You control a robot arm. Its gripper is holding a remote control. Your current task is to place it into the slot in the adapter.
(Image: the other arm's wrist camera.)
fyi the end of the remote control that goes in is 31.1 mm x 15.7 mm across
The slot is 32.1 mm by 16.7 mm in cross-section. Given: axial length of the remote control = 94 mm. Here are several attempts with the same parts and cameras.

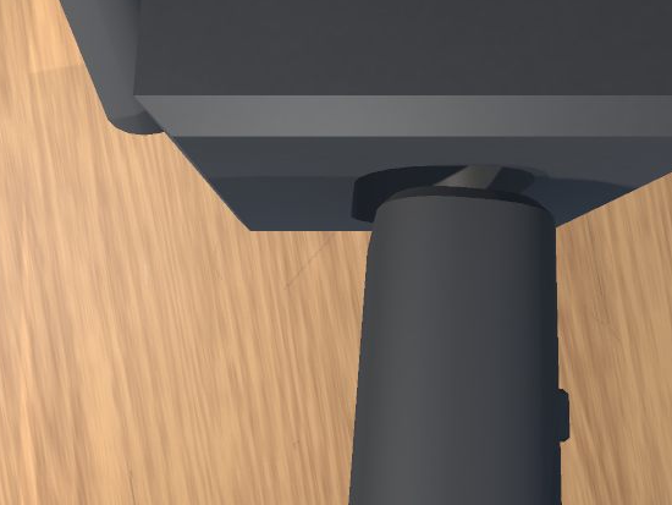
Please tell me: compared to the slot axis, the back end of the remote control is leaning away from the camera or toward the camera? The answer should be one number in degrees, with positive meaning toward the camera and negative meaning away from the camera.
6
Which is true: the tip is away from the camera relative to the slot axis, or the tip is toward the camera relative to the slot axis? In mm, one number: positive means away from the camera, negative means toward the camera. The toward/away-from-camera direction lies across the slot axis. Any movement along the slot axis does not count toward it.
-1.2
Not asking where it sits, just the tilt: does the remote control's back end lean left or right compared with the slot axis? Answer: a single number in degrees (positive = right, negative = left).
-4
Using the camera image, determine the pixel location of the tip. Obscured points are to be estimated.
[448, 227]
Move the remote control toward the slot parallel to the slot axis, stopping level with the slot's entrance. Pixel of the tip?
[447, 198]

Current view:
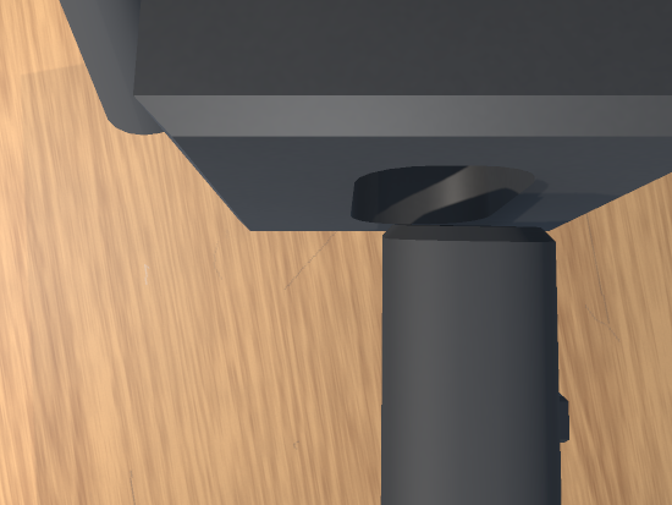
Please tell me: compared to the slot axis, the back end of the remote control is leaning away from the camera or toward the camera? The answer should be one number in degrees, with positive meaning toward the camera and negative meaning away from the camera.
-9
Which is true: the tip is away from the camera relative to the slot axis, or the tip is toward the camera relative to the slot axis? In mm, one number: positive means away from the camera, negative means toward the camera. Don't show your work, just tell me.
2.0
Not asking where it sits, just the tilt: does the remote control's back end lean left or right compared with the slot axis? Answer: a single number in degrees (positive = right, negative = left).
-2
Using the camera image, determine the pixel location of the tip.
[456, 225]
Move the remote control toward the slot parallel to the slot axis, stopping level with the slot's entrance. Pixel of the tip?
[455, 203]

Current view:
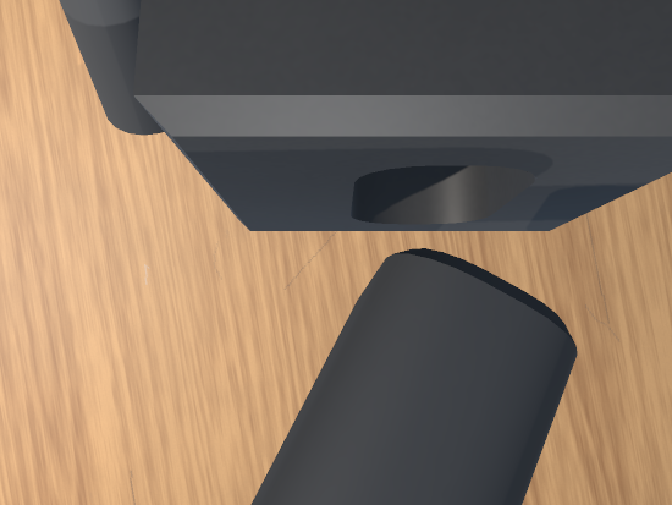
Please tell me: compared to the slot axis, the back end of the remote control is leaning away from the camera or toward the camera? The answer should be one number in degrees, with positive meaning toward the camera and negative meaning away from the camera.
15
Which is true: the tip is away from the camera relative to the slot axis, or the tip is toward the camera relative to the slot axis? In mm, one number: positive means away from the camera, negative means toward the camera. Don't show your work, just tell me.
-8.4
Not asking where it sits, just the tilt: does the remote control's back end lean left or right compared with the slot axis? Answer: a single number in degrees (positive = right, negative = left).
-26
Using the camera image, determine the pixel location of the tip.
[453, 312]
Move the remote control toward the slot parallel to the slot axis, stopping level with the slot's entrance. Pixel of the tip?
[447, 184]
